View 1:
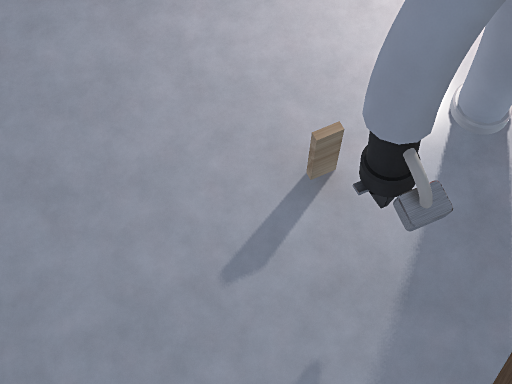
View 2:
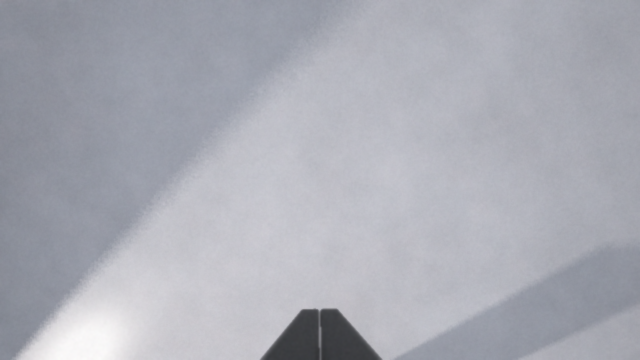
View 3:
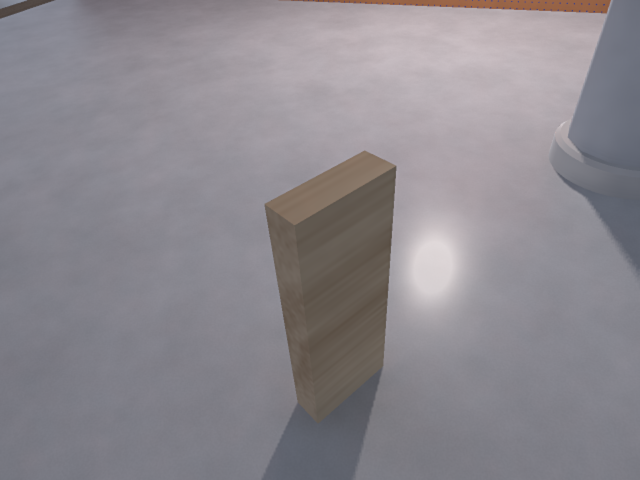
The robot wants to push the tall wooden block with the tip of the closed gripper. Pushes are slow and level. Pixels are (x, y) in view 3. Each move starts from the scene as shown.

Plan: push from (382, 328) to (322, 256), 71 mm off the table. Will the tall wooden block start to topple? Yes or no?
Yes

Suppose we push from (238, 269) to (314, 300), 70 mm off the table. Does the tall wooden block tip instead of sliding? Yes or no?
Yes
